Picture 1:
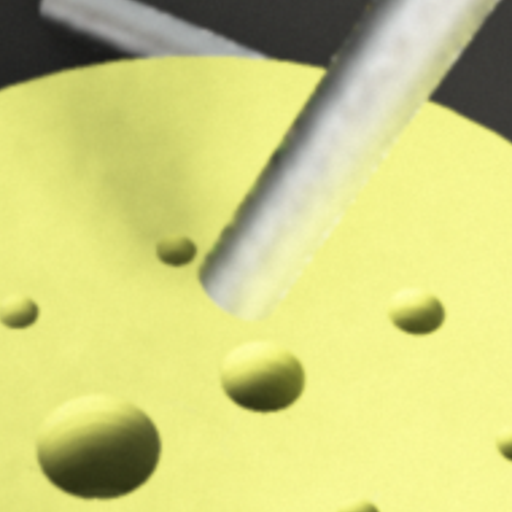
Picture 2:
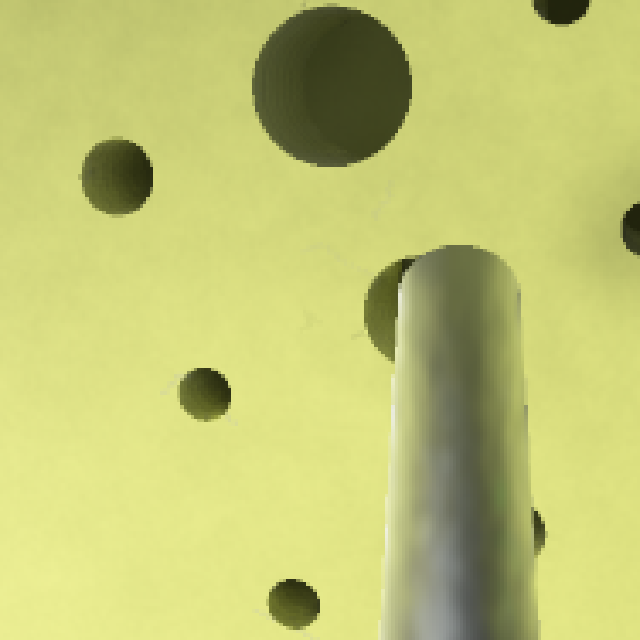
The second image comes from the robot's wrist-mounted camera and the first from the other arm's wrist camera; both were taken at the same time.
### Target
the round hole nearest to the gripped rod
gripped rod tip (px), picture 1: [236, 288]
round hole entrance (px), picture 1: [262, 377]
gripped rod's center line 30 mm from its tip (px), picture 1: [415, 26]
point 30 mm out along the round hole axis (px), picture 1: [295, 155]
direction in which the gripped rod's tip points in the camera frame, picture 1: [-0.45, 0.56, 0.70]
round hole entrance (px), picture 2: [420, 313]
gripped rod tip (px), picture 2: [459, 295]
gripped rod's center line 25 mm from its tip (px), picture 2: [459, 553]
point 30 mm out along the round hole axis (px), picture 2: [341, 399]
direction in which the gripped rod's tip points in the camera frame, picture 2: [0.00, -0.63, 0.78]
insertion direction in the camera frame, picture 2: [0.12, -0.23, 0.97]
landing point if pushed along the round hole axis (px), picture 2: [473, 278]
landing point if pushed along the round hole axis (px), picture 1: [229, 346]
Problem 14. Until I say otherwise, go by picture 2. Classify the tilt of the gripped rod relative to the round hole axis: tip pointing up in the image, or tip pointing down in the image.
up
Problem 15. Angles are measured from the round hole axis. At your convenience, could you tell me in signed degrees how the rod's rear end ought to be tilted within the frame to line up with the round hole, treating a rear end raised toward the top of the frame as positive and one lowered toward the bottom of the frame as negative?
+26°
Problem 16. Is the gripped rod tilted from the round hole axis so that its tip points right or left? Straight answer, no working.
left
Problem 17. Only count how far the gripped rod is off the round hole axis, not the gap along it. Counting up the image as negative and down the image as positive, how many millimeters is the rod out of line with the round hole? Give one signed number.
-3 mm
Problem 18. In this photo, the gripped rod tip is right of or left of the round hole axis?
right
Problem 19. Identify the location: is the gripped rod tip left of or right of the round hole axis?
right
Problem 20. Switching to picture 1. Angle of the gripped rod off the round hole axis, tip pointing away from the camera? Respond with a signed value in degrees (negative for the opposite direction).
-13
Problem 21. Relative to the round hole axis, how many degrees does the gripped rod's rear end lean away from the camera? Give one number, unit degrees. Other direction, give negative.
13
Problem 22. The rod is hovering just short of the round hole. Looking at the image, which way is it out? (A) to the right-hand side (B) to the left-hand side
B
